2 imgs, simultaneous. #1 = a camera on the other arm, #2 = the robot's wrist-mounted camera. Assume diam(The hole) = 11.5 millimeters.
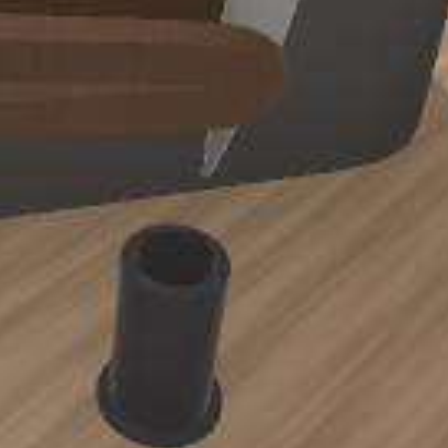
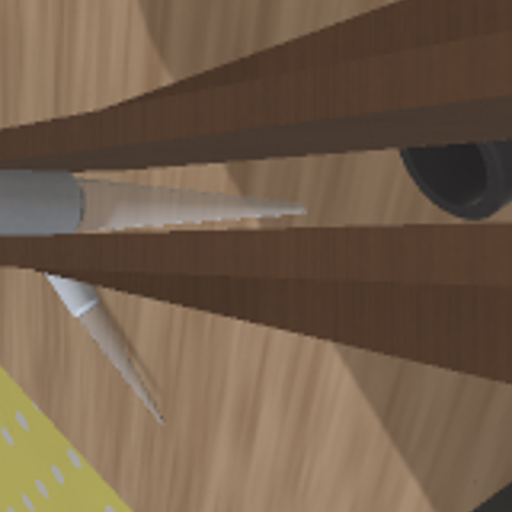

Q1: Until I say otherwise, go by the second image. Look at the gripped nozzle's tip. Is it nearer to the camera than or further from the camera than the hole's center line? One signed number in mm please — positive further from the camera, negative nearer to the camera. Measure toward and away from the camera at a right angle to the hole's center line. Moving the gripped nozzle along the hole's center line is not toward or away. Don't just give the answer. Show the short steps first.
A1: The second image: leading end at (303, 208), hole at (446, 158)
The first image: leading end at (206, 173), hole at (175, 257)
Let g be the gap along the axis, d the offset away from the second image's camera, and s the offset downward in the second image
s ≈ -3.5 mm
In the second image it looks 14.8 mm out along the axis: 0.81 g + 0.58 d + 0.01 s = 14.8
In the first image it looks 2.7 mm across the axis (right is positive): 0.89 d - 0.45 s = 2.7
Solving: g = 17.4 mm, d = 1.3 mm
Answer: 1.3
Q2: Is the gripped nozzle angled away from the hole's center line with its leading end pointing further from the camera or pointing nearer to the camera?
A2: further
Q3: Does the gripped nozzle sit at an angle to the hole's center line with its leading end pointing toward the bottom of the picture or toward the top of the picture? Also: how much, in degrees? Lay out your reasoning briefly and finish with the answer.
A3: Leading end at (303, 208)
30 mm back along its center line: (47, 204)
If it were straight, that would be at (76, 348)
The difference has a component of 135.9 px toward the top of the picture
At about 10.27 px/mm, that's 135.9 / 10.27 = 13.2 mm
Its rear end leans asin(13.2 / 30) = 26° that way, so its leading end points toward the bottom of the picture
Answer: down, 26°
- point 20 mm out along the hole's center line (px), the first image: (189, 143)
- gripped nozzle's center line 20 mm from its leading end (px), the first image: (229, 100)
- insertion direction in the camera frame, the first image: [-0.01, 0.84, 0.55]
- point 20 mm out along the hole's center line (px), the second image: (308, 245)
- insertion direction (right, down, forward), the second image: [0.80, -0.47, 0.37]
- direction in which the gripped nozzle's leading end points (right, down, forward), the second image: [0.90, 0.00, 0.43]
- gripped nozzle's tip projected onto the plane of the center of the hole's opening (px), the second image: (422, 134)
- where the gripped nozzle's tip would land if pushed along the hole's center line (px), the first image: (193, 272)
